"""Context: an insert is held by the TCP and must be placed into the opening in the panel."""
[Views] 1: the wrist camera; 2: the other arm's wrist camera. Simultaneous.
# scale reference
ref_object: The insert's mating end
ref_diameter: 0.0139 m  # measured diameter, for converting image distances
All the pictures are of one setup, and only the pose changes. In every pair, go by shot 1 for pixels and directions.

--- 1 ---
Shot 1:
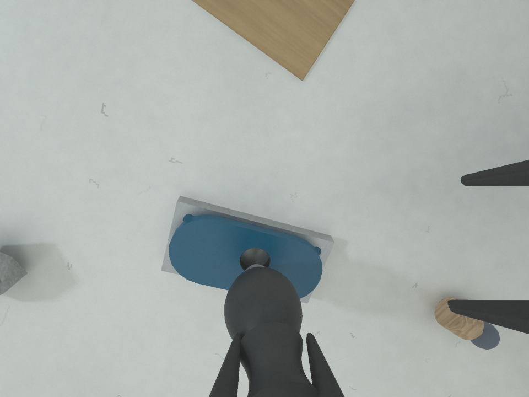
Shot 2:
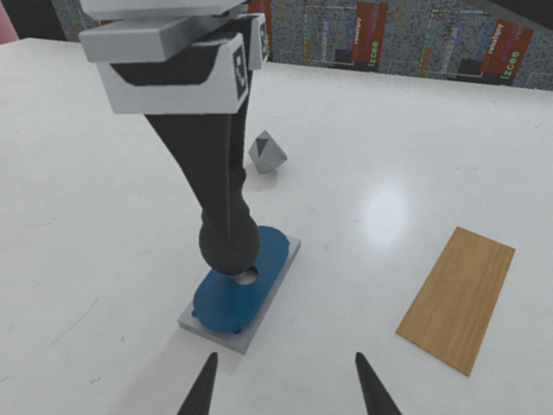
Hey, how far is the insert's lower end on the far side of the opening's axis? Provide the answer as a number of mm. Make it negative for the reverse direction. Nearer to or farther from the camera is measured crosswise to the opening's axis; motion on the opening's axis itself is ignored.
5.6
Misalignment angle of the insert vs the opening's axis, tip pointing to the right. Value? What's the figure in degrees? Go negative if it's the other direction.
-4.9

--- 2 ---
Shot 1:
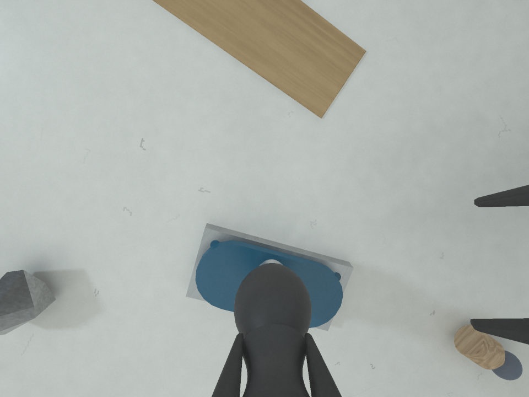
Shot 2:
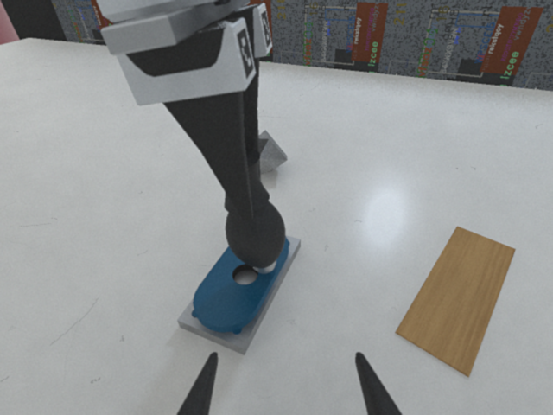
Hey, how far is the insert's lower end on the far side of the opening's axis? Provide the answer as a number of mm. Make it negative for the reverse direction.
-11.7
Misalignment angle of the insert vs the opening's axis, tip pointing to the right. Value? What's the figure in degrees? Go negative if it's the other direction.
4.1
